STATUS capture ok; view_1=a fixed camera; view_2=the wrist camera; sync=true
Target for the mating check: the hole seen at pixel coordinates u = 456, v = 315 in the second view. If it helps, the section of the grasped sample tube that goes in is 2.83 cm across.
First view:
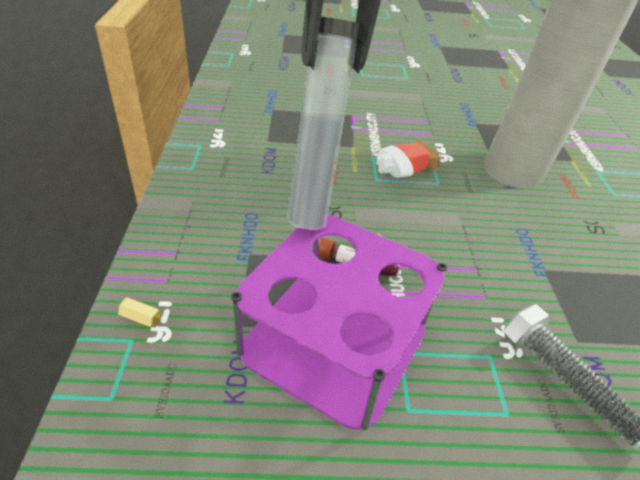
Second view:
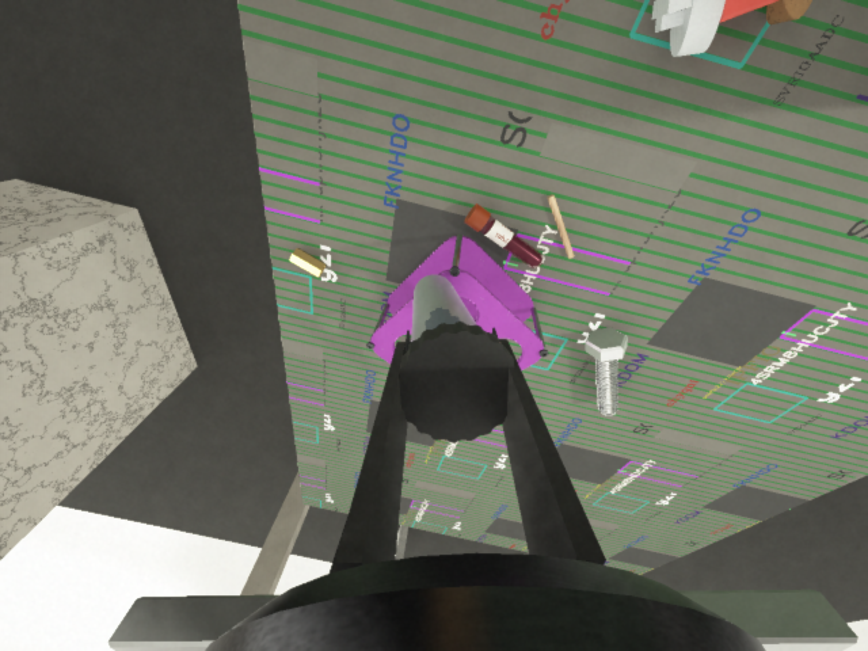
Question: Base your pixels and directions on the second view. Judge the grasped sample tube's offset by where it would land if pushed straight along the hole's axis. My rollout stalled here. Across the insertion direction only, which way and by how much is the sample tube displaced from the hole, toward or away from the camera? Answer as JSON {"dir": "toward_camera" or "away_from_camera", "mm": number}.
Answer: {"dir": "toward_camera", "mm": 18.2}

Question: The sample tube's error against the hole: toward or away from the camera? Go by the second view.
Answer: Toward

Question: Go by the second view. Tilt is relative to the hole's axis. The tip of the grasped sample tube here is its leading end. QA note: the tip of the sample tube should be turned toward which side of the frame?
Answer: Right

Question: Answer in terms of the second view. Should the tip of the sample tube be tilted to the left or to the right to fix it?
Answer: The tip should be tilted to the right.

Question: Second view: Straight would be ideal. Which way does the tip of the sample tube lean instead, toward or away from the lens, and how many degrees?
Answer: Away from the lens, 22°

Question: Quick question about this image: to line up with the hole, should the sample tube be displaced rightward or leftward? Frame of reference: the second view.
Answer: It should be displaced rightward.
